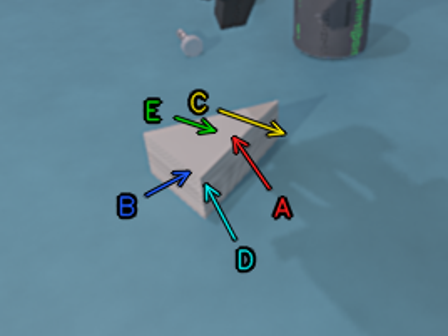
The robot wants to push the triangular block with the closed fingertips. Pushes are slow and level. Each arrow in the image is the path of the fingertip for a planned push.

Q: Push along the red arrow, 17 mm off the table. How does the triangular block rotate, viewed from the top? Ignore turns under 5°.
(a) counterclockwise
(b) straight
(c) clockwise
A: a

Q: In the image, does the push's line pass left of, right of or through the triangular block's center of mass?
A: Right of it

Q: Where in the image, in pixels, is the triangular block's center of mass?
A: (212, 154)

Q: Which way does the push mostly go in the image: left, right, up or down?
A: up
